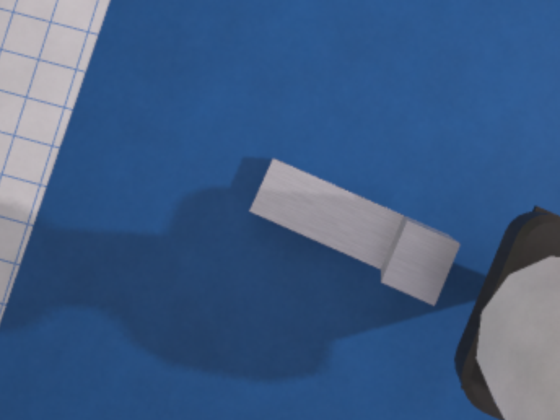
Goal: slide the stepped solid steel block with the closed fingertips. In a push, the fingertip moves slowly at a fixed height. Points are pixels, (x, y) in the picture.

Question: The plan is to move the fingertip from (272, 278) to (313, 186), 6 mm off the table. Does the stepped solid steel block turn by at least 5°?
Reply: Yes.
